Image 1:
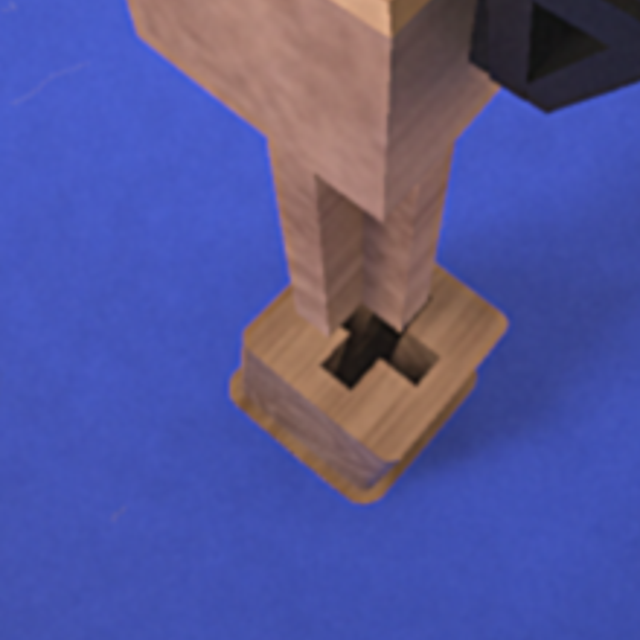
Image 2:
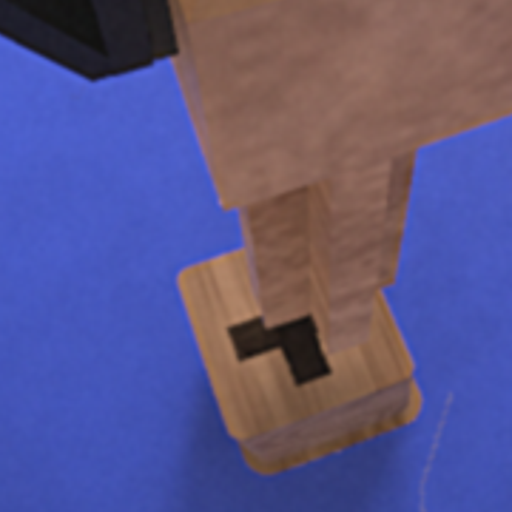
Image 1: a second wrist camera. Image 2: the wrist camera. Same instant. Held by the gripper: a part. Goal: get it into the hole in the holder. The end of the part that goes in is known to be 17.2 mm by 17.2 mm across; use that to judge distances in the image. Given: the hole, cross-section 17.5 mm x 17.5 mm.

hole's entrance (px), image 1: (377, 331)
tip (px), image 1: (358, 275)
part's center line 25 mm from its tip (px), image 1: (358, 182)
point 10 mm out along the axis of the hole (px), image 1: (388, 307)
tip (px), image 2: (323, 289)
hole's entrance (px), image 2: (291, 323)
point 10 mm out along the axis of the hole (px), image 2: (284, 303)
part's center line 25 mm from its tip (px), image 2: (323, 197)
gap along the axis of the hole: 11.5 mm
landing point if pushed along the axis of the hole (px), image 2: (329, 313)
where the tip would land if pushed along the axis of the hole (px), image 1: (349, 305)

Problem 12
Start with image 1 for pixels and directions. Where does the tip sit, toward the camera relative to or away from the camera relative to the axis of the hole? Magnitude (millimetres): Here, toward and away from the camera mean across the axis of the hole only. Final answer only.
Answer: 2.3 mm away

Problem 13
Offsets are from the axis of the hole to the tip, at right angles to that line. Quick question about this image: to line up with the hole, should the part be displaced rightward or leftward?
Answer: It should be displaced rightward.

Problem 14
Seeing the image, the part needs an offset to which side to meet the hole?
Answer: The right

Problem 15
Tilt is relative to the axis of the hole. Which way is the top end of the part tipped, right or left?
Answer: It's tipped left.

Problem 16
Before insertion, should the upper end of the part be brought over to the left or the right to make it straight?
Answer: right

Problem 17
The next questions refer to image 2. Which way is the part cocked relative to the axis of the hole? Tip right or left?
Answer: left

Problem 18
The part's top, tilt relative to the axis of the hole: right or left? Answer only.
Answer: right

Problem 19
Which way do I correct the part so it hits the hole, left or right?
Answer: left
